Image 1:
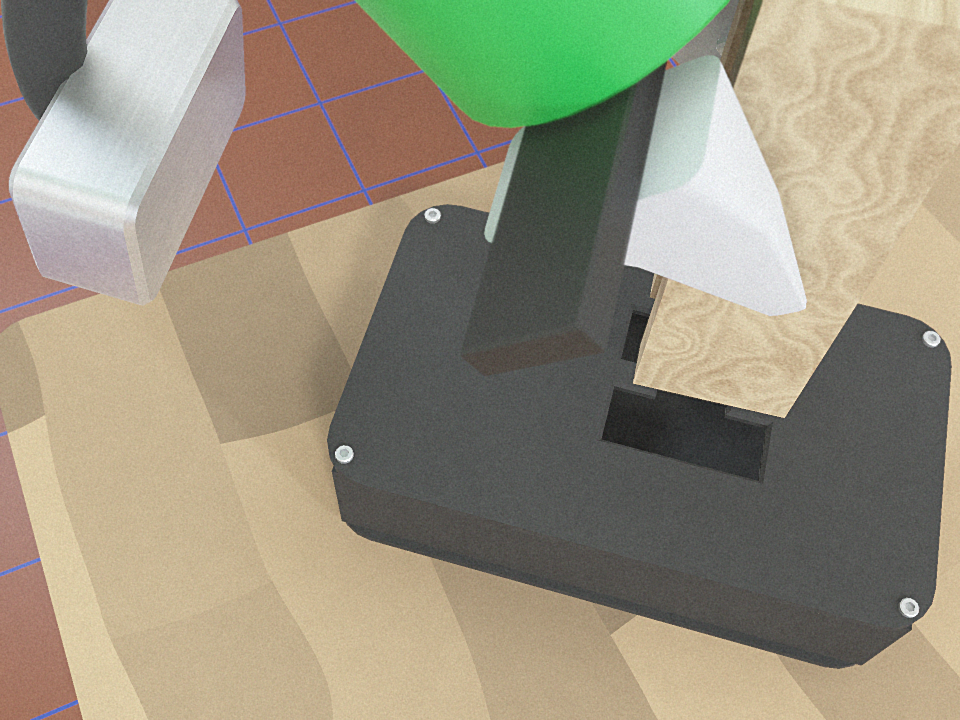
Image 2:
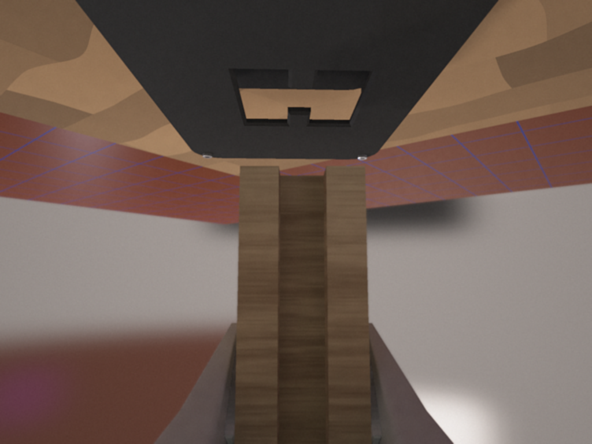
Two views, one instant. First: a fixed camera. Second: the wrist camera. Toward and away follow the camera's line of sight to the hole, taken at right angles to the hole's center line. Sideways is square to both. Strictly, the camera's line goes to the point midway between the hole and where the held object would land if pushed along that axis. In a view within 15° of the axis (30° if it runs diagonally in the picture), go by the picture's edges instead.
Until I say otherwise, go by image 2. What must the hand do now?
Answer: It's lined up and straight, so guide it straight in.
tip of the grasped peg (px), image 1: (718, 336)
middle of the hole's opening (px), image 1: (694, 390)
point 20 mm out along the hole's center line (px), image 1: (713, 347)
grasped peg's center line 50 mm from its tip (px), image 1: (783, 190)
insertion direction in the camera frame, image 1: [-0.04, 0.49, 0.87]
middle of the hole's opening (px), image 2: (300, 102)
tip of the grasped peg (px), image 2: (301, 180)
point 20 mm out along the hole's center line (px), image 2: (300, 167)
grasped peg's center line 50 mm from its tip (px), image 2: (302, 356)
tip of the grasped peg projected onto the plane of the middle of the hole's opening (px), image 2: (301, 103)
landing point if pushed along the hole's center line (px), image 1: (694, 388)
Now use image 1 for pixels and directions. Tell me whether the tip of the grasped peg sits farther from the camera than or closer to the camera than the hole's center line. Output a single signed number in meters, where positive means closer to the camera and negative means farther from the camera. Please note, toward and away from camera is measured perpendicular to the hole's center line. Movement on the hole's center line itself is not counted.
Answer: -0.0004
